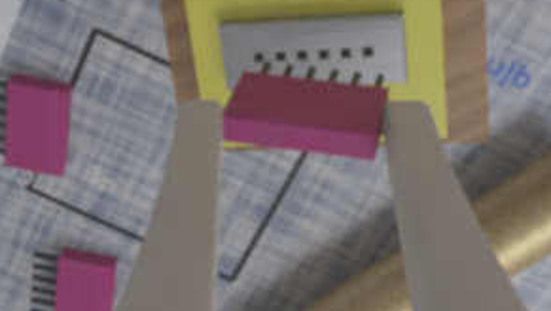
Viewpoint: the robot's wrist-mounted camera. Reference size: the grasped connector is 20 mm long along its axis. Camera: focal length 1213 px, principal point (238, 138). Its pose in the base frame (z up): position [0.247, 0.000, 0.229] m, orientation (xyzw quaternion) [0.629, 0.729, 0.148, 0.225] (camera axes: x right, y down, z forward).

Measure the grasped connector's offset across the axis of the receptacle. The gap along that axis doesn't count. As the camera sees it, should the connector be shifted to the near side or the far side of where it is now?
the far side
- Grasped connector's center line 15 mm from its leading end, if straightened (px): (315, 118)
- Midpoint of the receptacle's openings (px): (312, 55)
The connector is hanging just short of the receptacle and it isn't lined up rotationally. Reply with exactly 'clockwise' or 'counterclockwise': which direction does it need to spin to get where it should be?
counterclockwise
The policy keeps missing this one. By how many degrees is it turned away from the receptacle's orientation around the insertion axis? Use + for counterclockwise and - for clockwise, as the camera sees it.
-7°
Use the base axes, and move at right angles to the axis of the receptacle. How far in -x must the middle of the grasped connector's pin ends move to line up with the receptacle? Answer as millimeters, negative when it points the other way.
-1.2
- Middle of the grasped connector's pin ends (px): (324, 70)
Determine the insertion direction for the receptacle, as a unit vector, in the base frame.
[0.00, 0.00, -1.00]
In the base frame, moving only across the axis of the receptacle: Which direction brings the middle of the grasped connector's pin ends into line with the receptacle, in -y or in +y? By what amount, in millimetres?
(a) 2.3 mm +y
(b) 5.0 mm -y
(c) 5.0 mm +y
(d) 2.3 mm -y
d
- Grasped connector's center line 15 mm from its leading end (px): (303, 120)
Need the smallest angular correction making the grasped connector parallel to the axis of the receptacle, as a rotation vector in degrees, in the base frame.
[-6, -2, 0]
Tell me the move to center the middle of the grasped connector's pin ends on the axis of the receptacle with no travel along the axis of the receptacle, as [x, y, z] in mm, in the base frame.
[1.2, -2.3, 0.0]
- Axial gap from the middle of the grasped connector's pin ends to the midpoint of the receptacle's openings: 7.1 mm
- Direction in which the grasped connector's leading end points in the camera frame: [0.25, -0.52, 0.82]
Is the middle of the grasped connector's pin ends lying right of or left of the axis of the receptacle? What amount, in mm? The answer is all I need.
2.2 mm right
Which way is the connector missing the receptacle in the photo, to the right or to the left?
It's missing it to the right.
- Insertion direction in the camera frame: [0.14, -0.50, 0.85]
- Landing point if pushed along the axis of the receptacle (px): (327, 50)
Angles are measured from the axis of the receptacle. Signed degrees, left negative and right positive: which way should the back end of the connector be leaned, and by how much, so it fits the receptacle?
+6°
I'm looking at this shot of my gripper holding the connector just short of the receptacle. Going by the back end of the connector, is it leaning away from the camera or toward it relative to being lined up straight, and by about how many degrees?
Away from the camera, 3°
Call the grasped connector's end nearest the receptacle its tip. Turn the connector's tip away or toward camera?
away
